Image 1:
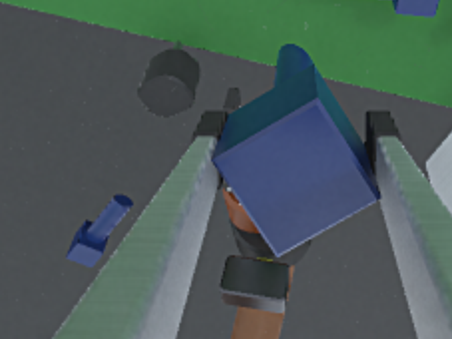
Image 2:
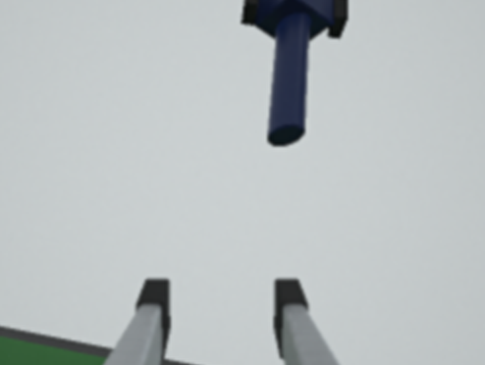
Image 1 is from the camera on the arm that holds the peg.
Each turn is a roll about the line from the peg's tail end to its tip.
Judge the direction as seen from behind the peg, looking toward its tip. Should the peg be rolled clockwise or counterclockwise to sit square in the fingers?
clockwise
